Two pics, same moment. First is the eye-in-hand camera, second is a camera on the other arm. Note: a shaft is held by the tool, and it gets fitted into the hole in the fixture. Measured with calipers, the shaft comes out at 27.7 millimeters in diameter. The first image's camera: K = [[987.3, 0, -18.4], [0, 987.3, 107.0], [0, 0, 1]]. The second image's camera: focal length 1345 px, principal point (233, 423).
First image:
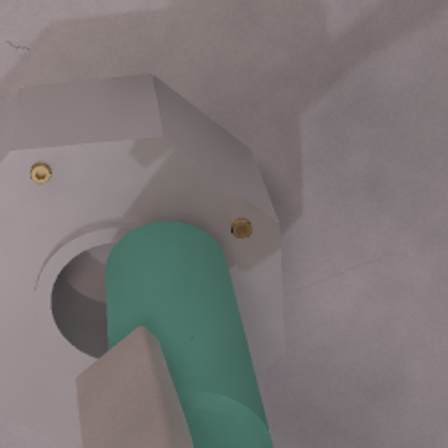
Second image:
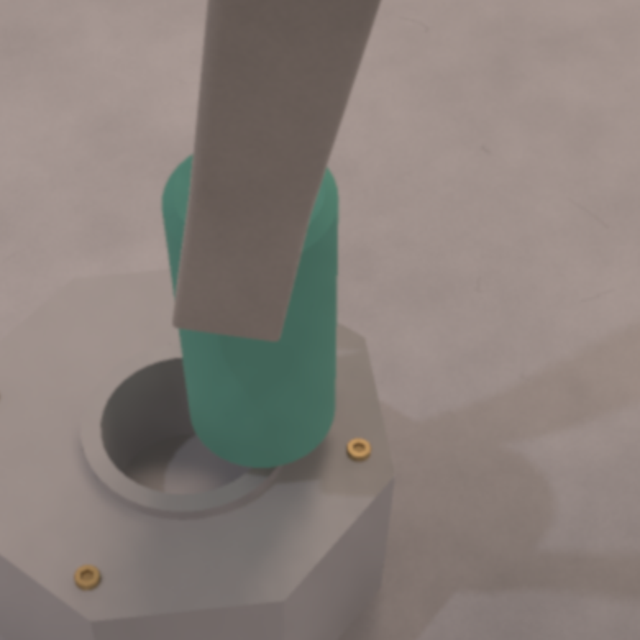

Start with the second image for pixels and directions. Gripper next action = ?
Tilt the shaft's rear end 2.4° away from the viewer, pivoting on its tip. Move the shaft 14.8 mm to the left. Then slide it straight in.
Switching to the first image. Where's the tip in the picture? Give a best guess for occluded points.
(165, 268)
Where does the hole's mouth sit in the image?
(120, 303)
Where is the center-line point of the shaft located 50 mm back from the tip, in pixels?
(187, 421)
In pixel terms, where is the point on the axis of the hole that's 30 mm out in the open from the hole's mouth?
(125, 382)
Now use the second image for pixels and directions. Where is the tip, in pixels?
(262, 412)
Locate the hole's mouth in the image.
(186, 423)
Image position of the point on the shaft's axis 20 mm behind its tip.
(258, 348)
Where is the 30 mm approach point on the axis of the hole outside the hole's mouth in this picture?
(177, 319)
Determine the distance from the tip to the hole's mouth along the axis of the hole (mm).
2.0 mm
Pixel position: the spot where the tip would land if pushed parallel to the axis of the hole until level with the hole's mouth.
(262, 418)
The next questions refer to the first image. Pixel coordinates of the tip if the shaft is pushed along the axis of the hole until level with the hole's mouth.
(164, 264)
